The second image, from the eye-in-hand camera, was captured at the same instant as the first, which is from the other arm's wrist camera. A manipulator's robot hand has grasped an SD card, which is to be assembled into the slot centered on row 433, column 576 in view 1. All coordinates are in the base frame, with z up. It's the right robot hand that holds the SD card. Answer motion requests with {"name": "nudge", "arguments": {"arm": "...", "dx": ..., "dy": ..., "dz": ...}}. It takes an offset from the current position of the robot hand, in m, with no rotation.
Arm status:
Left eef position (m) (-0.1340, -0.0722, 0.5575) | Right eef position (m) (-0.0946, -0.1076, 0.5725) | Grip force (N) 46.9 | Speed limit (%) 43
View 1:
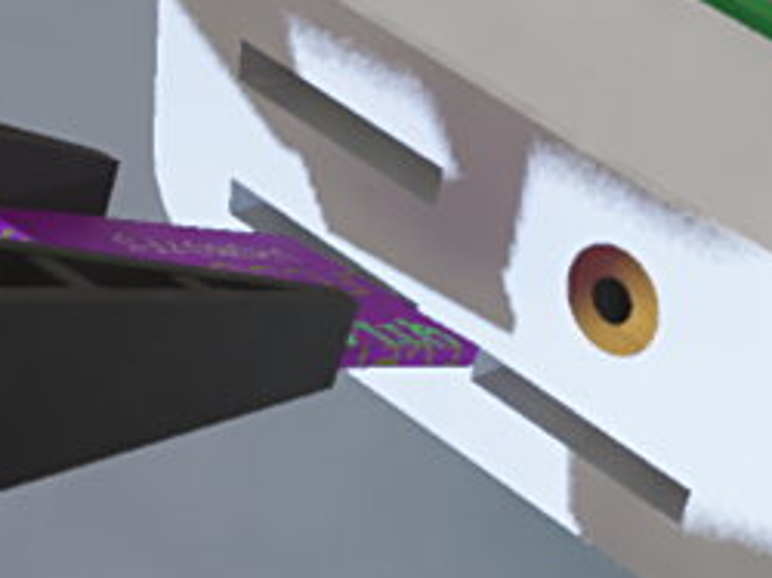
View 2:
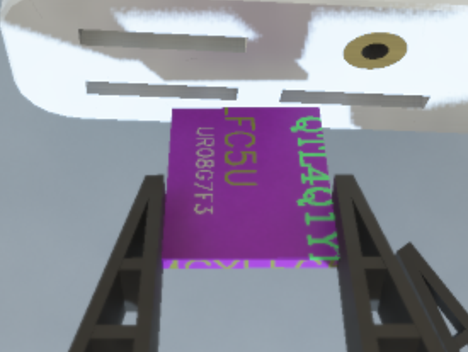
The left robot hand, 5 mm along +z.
{"name": "nudge", "arguments": {"arm": "left", "dx": 0.0000, "dy": 0.0000, "dz": 0.0050}}
